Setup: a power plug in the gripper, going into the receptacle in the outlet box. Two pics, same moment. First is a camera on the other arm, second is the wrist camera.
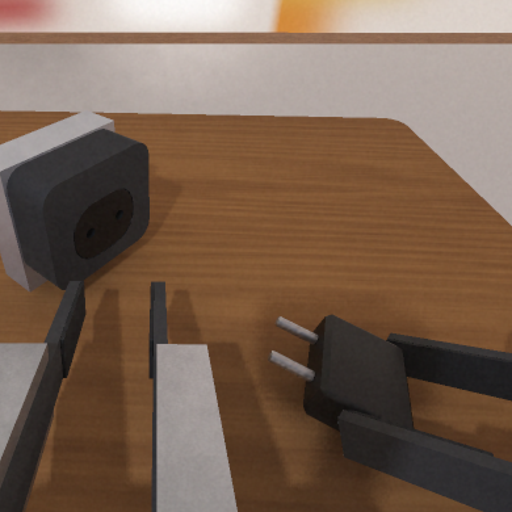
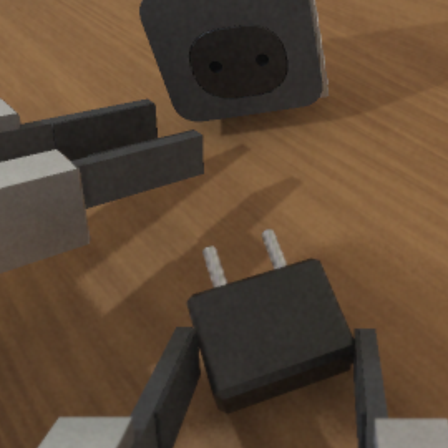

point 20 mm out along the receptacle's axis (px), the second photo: (236, 90)
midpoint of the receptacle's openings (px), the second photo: (239, 63)
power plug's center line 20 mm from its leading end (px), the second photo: (257, 294)
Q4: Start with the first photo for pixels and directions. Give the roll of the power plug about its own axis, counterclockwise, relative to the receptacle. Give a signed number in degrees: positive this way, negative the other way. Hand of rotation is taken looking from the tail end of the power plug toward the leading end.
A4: -7.5
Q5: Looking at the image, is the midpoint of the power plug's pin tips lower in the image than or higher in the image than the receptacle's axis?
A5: lower
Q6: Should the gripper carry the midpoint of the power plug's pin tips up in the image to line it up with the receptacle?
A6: yes
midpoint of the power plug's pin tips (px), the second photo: (238, 240)
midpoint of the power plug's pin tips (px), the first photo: (273, 337)
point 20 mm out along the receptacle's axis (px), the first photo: (137, 241)
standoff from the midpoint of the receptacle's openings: 89.1 mm
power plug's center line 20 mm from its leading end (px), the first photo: (322, 361)
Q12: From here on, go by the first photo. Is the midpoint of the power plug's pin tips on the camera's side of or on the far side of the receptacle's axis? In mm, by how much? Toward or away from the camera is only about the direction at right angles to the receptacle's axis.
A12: 10.2 mm to the far side
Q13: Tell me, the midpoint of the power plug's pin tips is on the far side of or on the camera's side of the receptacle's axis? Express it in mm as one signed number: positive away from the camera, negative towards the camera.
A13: 10.2
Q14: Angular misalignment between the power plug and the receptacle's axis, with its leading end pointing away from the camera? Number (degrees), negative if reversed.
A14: -21.8
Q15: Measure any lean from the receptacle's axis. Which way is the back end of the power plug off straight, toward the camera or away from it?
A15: Away from the camera, by 21.8°.
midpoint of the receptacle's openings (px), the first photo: (105, 223)
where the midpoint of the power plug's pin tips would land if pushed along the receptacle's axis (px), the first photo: (109, 242)
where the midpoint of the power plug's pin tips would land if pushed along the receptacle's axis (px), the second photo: (249, 89)
